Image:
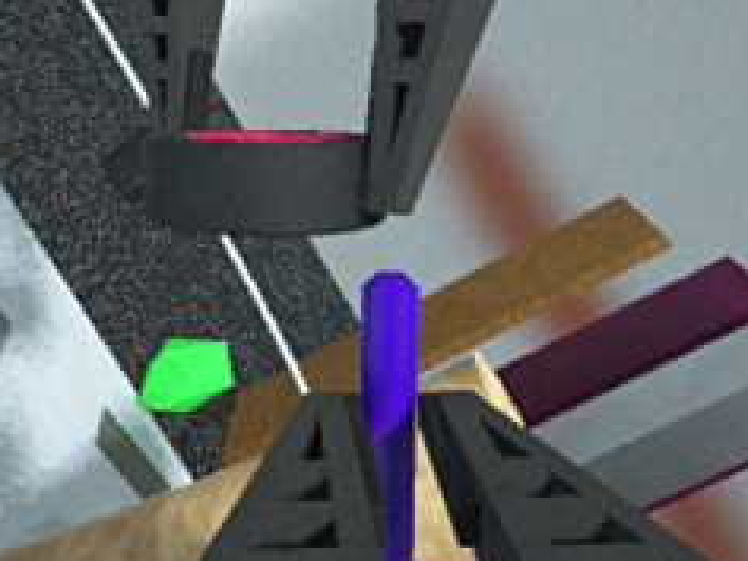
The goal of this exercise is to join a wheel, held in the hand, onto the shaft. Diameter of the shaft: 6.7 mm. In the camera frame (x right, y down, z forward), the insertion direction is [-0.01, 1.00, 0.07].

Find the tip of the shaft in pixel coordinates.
(391, 273)
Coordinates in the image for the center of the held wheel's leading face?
(266, 217)
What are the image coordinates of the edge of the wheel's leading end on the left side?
(146, 215)
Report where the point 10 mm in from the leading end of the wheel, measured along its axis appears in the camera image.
(266, 154)
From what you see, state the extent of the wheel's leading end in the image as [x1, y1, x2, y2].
[145, 202, 386, 237]
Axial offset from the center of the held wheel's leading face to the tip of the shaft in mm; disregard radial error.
0.7 mm
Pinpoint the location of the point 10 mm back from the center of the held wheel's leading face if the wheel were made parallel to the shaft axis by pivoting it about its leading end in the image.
(266, 154)
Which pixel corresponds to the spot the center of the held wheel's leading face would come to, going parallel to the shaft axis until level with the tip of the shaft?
(265, 222)
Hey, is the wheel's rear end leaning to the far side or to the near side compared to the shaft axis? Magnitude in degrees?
0.0°
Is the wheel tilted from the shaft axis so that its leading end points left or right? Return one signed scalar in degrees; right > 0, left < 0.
0.0
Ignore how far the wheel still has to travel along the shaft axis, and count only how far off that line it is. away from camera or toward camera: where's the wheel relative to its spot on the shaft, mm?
away from camera, 37.9 mm
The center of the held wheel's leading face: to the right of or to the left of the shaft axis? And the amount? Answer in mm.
16.8 mm left
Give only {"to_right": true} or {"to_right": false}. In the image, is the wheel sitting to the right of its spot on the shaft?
{"to_right": false}
